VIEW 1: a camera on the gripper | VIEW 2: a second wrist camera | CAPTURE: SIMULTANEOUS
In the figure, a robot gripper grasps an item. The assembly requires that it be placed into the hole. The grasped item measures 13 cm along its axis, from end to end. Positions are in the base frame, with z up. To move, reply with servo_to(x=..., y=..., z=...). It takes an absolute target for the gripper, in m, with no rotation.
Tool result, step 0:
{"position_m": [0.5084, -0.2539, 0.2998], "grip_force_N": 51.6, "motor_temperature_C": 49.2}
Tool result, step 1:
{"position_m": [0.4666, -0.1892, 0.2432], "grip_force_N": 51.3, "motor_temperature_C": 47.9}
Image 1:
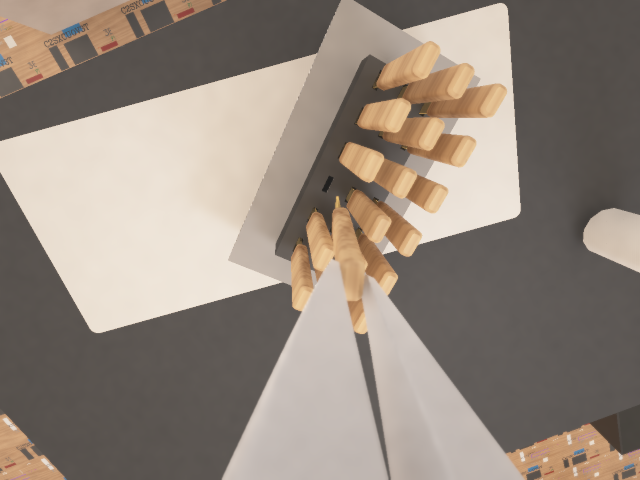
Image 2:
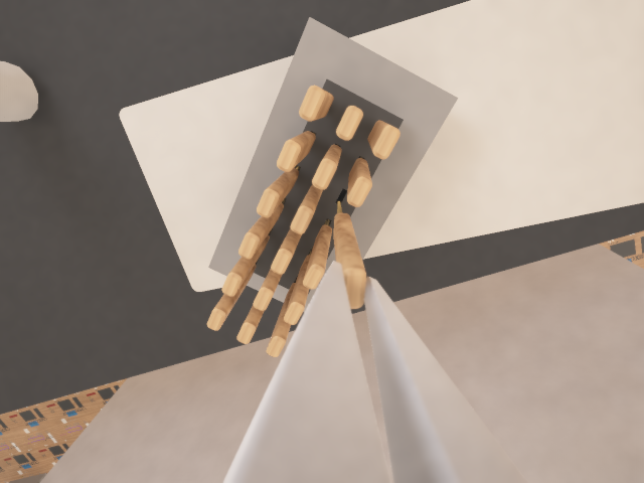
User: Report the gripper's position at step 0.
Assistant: [0.5084, -0.2539, 0.2998]

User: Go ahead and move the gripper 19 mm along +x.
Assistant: servo_to(x=0.4856, y=-0.1892, z=0.2432)
